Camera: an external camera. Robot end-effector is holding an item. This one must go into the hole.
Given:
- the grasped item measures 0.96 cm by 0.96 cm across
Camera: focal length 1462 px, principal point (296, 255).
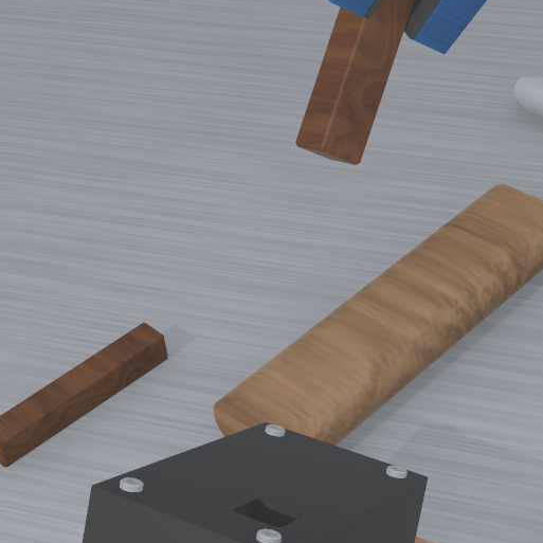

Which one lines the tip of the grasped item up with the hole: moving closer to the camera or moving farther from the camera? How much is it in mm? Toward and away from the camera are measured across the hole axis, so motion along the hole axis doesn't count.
0.8 mm closer
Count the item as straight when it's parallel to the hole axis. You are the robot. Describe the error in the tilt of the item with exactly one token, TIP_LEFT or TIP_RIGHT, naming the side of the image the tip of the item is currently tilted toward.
TIP_LEFT
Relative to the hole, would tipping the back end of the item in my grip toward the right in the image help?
No
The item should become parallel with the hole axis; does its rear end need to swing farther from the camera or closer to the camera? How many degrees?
10.7 deg closer
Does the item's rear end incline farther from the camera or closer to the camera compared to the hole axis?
farther
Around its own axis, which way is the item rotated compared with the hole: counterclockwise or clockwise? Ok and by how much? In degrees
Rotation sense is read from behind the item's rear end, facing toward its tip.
29.8 deg clockwise
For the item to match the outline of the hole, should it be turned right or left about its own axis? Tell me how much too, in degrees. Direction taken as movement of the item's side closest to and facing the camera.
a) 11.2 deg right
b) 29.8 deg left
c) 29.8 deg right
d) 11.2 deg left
c
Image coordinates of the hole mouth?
(268, 512)
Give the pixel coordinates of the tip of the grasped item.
(326, 155)
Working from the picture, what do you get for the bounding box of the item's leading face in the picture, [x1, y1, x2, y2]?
[297, 146, 356, 165]
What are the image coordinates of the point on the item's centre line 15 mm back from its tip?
(351, 79)
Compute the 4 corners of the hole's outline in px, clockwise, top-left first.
(230, 510), (258, 497), (305, 515), (279, 528)
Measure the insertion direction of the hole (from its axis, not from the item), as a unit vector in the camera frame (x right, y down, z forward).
[-0.18, 0.97, 0.18]
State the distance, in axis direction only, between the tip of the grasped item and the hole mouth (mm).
70.8
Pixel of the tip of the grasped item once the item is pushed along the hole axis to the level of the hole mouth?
(259, 509)
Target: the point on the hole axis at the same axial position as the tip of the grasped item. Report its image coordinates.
(335, 158)
